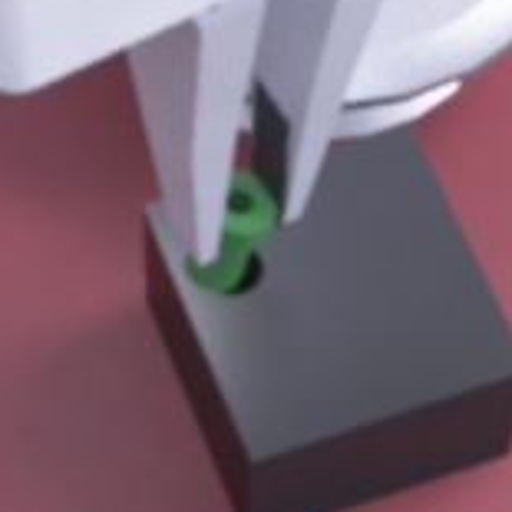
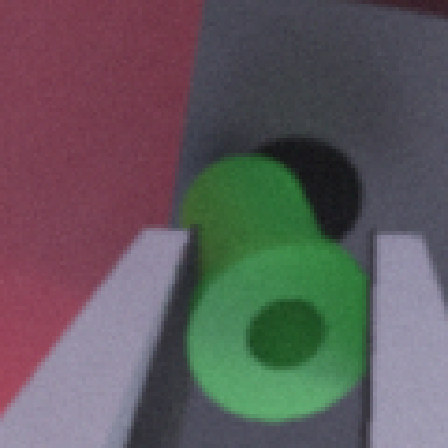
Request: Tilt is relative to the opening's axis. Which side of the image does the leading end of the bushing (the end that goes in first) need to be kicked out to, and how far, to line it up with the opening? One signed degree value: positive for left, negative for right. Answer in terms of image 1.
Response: -13°
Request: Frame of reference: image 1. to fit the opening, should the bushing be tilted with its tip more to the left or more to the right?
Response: right
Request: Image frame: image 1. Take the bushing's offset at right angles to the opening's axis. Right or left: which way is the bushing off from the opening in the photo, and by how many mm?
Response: Left, 4.1 mm
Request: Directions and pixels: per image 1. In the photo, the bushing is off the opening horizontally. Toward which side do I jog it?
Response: The right side
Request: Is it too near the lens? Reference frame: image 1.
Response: Yes
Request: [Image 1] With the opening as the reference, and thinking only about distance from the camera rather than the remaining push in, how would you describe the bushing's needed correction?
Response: Further from the camera
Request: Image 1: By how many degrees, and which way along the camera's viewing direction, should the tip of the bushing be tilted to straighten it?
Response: 8° away from the camera
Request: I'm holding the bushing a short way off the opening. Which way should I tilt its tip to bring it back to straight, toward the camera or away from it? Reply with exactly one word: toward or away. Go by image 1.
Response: away
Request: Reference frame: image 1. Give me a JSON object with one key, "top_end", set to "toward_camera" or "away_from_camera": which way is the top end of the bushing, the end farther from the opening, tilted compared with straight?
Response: {"top_end": "away_from_camera"}
